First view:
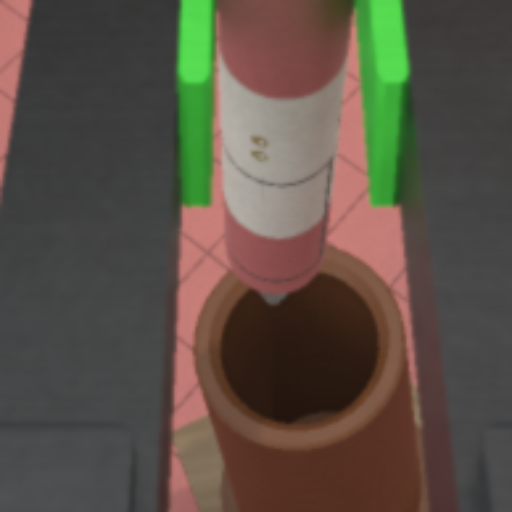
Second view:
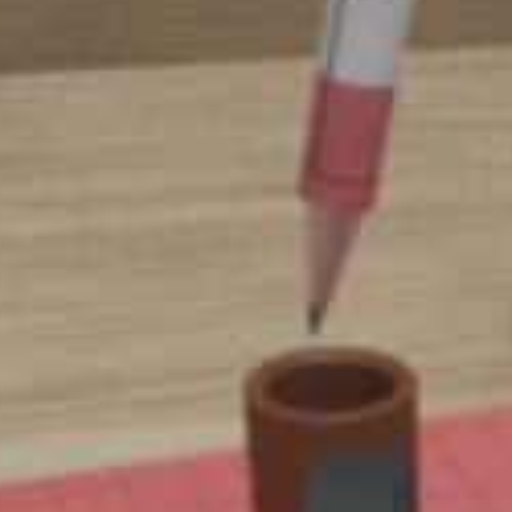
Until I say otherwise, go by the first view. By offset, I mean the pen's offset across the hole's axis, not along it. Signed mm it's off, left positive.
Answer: 2 mm
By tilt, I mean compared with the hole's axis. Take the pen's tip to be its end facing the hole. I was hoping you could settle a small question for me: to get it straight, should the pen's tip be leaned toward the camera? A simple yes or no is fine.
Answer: Yes
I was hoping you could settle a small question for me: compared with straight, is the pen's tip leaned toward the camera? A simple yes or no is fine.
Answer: No
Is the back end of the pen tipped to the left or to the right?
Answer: right
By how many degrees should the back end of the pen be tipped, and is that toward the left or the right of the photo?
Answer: 5°, toward the left.
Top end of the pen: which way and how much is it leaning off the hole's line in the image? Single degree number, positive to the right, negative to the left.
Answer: 5°
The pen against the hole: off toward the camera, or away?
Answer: away
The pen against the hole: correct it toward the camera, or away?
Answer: toward the camera
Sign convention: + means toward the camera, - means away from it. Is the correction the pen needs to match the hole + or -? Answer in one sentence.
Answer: The correction is +.
